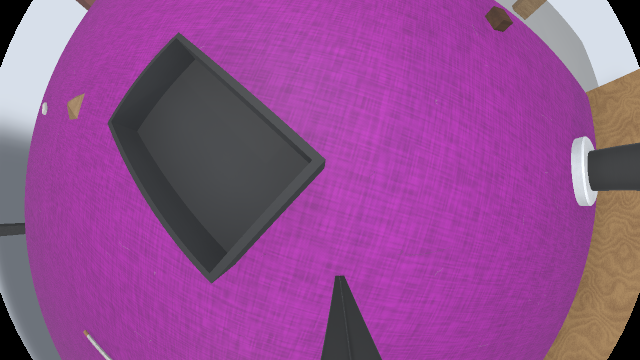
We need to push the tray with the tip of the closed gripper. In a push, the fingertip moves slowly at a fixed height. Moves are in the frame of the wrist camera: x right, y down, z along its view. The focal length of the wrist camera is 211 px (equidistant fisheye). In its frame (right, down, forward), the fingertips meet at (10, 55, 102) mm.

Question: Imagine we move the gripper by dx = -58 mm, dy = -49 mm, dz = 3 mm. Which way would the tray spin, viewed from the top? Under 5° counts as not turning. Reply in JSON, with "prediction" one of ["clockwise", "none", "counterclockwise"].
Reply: {"prediction": "none"}

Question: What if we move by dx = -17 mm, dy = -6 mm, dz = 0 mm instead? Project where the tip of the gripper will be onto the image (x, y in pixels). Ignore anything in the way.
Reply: (307, 273)

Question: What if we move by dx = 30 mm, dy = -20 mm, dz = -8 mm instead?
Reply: (401, 251)

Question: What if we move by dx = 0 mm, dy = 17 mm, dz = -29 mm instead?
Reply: (342, 343)
